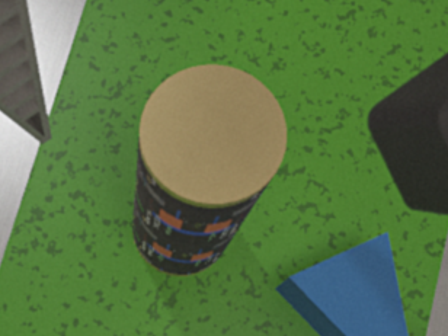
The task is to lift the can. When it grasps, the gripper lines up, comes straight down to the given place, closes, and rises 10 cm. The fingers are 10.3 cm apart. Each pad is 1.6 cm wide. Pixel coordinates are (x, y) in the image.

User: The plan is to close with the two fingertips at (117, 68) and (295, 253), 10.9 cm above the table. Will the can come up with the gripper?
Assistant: Yes.
